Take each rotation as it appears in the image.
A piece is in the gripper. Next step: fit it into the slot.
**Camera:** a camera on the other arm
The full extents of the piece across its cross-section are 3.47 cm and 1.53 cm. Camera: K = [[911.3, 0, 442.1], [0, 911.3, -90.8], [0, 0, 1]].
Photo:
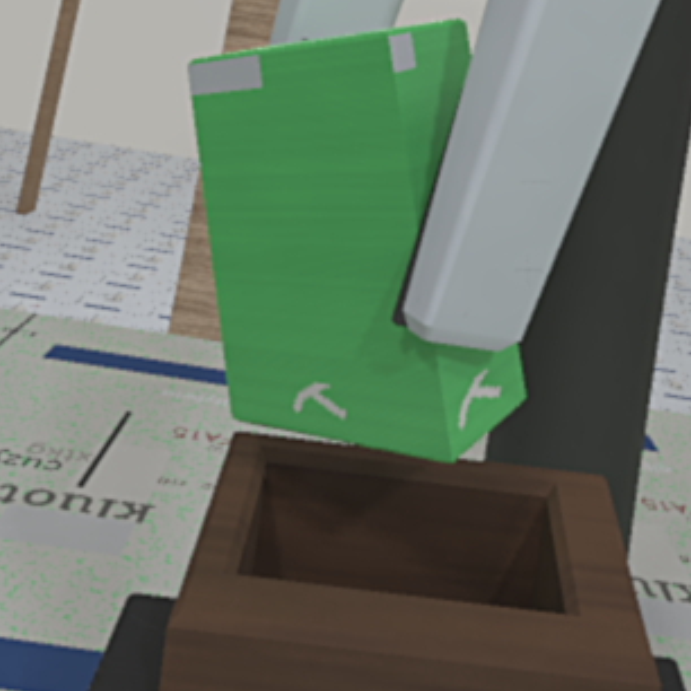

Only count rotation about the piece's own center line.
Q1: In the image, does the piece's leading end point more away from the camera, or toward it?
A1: away

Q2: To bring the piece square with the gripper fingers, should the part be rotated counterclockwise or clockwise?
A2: clockwise
